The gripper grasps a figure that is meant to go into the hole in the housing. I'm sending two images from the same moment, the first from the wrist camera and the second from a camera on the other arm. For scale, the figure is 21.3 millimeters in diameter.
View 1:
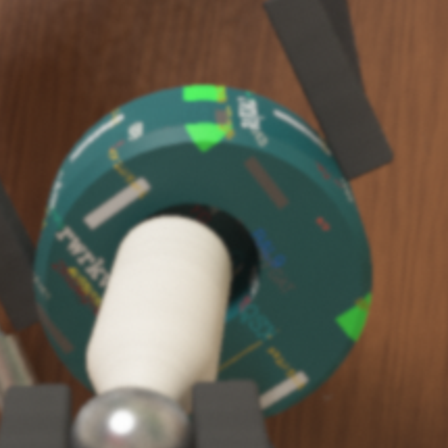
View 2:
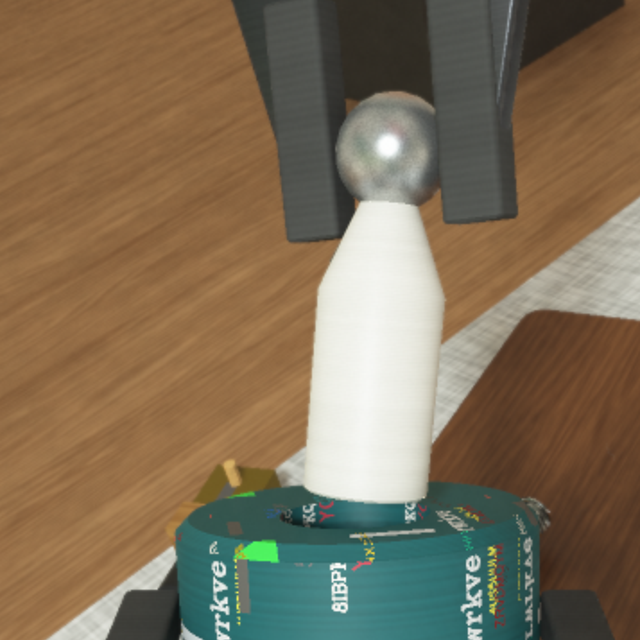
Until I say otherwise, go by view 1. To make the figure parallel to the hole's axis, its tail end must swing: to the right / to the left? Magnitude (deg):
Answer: 6° right

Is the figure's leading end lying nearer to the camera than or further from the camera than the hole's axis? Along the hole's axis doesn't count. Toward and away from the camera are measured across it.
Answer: Nearer

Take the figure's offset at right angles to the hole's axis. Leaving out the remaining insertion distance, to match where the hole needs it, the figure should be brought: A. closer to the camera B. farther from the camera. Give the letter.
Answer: B

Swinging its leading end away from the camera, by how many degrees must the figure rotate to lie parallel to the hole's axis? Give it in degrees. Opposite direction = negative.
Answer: +4

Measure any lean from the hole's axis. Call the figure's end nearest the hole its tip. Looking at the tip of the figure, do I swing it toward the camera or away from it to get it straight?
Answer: Away
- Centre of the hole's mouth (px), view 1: (190, 268)
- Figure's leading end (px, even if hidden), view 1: (173, 267)
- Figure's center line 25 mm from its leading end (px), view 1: (157, 337)
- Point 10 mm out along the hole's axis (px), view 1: (191, 291)
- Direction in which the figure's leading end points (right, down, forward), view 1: [0.14, -0.49, 0.86]
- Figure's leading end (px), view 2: (364, 492)
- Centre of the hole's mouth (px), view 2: (355, 513)
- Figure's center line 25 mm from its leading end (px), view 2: (377, 346)
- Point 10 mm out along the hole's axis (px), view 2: (353, 457)
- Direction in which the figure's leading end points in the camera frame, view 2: [-0.08, 0.98, 0.17]
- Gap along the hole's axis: 4.2 mm
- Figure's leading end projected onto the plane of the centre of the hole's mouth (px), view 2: (365, 516)
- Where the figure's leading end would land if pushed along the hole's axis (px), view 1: (173, 258)

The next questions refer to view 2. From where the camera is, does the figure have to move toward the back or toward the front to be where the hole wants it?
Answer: back

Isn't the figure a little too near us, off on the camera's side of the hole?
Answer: Yes
